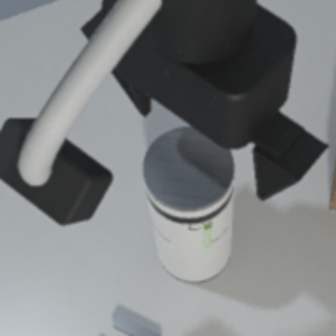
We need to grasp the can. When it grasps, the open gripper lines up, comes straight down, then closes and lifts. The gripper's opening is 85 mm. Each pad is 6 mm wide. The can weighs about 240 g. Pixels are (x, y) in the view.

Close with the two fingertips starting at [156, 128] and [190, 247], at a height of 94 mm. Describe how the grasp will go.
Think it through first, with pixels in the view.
Way in: clear.
The fingers overlap it by 40 mm from their tips.
Width at the pads: 55 mm
Once gripped, the pads press on it about 5° from head-on.
Weight: about 240 g
Center of mass: [192, 212], 9 mm horizontally from the middle of where it's gripped
The pads can hold that.
Answer: It's held firmly, and lifts cleanly.
